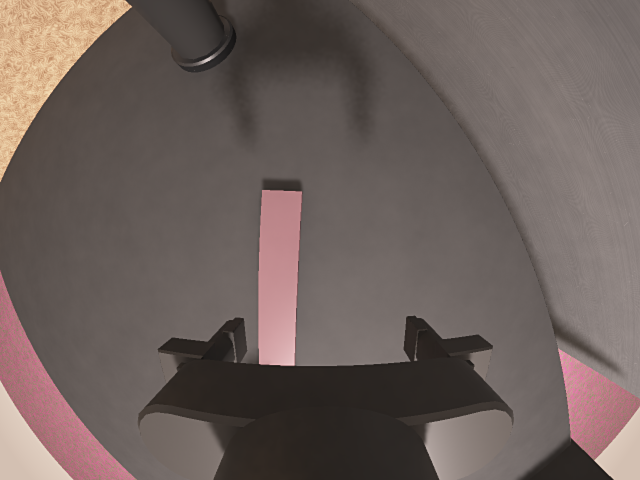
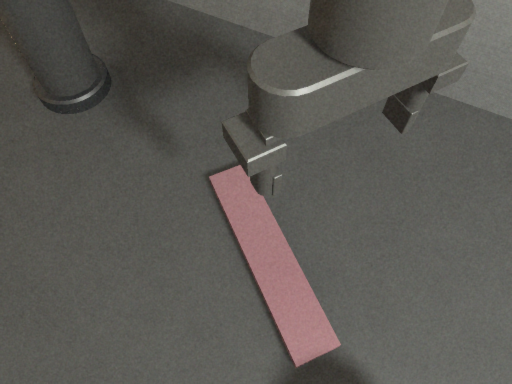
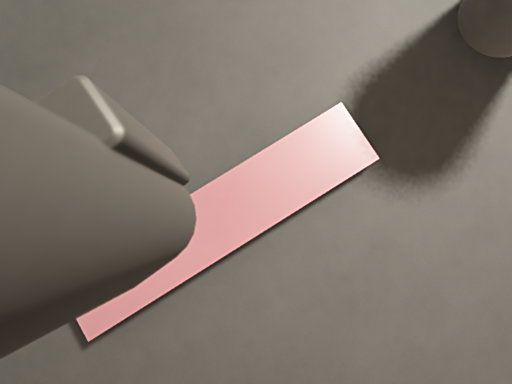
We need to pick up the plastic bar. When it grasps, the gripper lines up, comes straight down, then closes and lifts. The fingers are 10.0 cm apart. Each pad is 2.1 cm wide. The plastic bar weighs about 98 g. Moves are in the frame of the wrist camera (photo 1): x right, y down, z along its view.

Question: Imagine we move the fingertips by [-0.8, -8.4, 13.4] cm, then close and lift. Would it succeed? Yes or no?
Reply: No

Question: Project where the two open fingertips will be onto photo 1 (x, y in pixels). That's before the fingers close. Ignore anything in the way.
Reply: [270, 218] and [362, 217]

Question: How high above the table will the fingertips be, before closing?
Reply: 0.4 cm
